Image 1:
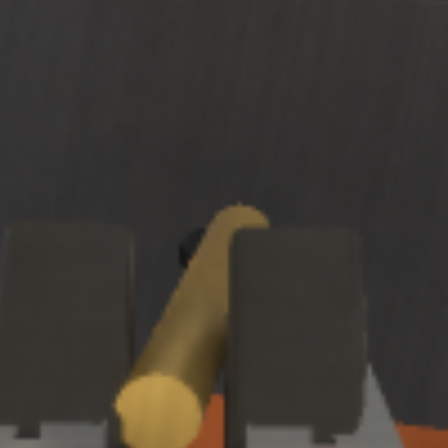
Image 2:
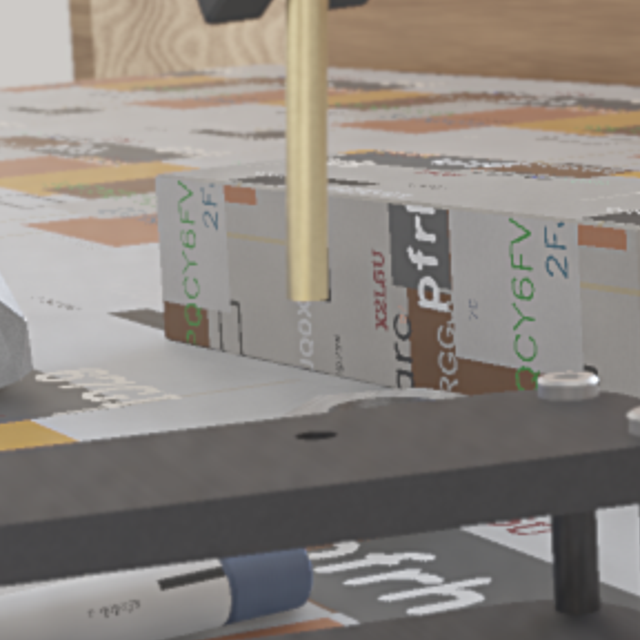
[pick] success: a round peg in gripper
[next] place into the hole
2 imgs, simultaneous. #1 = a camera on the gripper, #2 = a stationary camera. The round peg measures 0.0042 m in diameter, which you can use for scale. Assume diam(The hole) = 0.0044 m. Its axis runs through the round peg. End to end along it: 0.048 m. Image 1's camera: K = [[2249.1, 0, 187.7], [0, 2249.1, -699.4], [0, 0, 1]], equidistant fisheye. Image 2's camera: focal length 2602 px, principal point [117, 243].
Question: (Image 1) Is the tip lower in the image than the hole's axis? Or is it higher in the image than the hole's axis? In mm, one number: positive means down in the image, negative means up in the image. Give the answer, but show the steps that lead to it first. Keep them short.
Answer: Tip at [240, 234], hole at [207, 255]
Gap along the axis ≈ 15.0 mm
Pushed straight in, it lands at [245, 193]
Its miss has a component of 61.9 px up in the image
Scale that way ≈ 12.76 px/mm
Offset = 61.9 / 12.76 = 4.9 mm
=> -4.9

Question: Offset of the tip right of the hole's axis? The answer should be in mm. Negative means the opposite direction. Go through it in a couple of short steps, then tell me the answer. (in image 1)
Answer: Tip at [240, 234], hole at [207, 255]
Gap along the axis ≈ 15.0 mm
Pushed straight in, it lands at [245, 193]
Its miss has a component of 38.0 px right
Scale that way ≈ 13.4 px/mm
Offset = 38.0 / 13.4 = 2.8 mm
=> 2.8

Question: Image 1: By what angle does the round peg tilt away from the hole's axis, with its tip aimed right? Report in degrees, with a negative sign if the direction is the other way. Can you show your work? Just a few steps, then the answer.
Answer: Tip at [240, 234]
30 mm back along its center line: [195, 332]
If it were straight, that would be at [224, 342]
The difference has a component of 29.3 px left
At about 18.17 px/mm, that's 29.3 / 18.17 = 1.6 mm
Its tail end leans asin(1.6 / 30) = 3° that way, so its tip points right
=> 3
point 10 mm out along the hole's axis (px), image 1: [201, 285]
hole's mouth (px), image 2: [316, 435]
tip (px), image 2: [306, 298]
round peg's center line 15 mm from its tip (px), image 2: [306, 146]
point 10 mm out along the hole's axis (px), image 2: [310, 338]
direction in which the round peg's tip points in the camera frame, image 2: [0.01, 0.99, 0.12]
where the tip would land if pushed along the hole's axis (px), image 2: [314, 447]

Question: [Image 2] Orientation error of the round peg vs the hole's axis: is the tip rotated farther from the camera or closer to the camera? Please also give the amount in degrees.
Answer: 1° closer

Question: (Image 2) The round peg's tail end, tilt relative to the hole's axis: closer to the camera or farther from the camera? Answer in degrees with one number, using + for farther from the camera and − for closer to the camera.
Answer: 1

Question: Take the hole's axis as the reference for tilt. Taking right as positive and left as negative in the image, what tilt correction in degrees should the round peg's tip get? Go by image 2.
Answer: 3°

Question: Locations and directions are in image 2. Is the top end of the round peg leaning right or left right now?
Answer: Right
